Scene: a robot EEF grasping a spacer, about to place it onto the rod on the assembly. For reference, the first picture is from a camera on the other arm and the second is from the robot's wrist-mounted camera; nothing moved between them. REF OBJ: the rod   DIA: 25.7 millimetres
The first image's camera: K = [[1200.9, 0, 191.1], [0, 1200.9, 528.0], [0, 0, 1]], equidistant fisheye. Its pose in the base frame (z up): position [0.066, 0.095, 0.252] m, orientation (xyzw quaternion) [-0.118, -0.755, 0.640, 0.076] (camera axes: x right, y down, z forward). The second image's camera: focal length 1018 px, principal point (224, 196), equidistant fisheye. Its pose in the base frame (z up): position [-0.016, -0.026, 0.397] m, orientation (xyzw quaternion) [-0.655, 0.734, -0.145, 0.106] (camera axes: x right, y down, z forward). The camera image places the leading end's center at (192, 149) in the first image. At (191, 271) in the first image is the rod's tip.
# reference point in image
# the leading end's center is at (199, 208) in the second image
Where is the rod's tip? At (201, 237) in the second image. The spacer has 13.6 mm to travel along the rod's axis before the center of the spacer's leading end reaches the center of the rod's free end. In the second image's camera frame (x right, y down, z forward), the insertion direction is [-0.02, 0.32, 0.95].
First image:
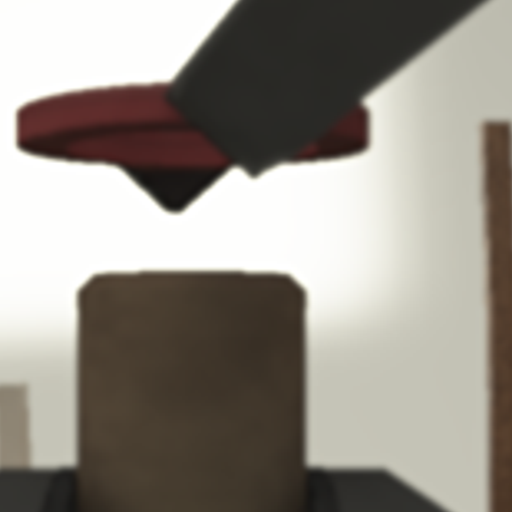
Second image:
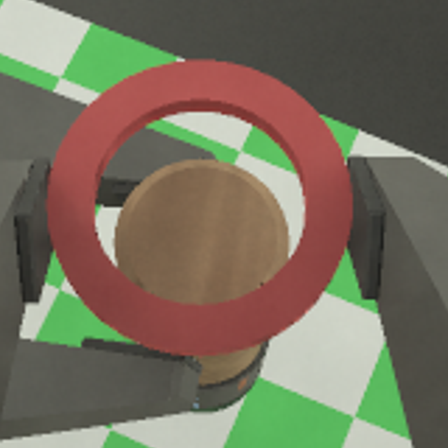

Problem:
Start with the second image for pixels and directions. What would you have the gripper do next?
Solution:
It's lined up and straight, so slide it straight on.

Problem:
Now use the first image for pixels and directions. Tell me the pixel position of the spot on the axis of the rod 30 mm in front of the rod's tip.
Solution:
(191, 7)

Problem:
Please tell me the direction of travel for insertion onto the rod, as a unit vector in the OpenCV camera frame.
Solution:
[0.00, 0.98, 0.18]

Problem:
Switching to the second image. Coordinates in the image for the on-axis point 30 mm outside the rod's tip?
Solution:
(201, 164)

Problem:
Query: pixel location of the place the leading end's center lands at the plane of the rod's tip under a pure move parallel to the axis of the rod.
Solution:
(200, 237)

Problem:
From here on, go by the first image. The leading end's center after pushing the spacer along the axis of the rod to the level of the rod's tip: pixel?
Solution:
(192, 271)

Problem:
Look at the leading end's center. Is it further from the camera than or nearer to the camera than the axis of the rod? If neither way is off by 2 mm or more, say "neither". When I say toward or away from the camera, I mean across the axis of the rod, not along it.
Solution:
neither
